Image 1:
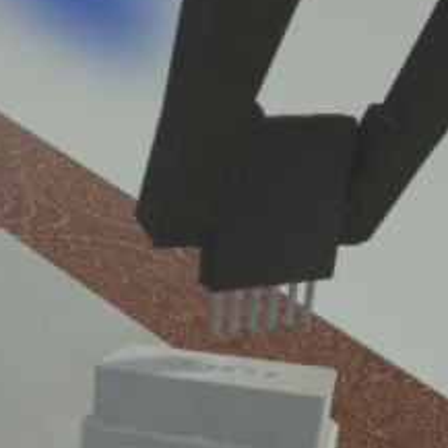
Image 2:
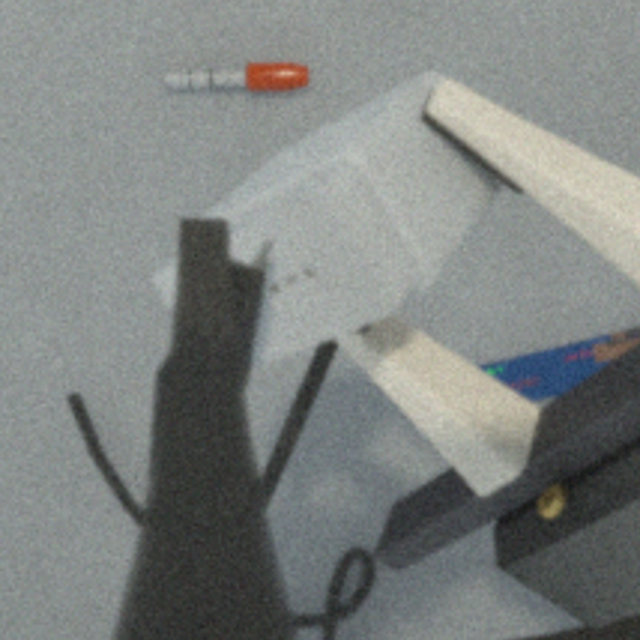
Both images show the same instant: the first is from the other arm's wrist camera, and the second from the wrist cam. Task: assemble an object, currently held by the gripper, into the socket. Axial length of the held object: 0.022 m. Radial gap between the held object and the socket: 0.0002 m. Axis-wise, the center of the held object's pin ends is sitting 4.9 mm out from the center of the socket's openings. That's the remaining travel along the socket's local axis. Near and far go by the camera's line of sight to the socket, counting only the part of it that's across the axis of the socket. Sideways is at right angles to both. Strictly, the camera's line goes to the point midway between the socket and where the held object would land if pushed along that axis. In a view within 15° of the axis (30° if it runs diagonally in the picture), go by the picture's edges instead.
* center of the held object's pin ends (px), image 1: (261, 328)
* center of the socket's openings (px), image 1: (218, 367)
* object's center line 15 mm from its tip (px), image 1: (276, 194)
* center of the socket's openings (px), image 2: (266, 293)
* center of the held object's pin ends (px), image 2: (263, 288)
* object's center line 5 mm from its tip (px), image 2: (244, 319)
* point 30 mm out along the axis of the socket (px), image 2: (108, 455)
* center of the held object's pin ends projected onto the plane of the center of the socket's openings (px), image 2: (285, 266)
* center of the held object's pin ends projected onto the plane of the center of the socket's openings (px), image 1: (256, 368)
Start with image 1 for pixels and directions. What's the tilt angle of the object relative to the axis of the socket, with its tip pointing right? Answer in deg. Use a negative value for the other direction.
1.2
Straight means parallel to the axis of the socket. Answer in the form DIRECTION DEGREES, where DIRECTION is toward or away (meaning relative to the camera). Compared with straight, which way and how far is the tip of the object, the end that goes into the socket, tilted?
away 9.3
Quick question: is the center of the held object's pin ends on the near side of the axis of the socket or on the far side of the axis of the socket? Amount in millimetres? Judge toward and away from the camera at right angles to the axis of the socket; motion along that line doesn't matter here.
far side, 1.3 mm
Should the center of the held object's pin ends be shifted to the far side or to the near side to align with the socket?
near side
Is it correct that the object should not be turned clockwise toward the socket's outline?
No
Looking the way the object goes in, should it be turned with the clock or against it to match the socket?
With it
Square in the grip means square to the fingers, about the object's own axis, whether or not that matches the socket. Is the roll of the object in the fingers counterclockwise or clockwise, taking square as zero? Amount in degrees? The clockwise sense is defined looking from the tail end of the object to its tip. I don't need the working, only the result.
clockwise, 7.8°
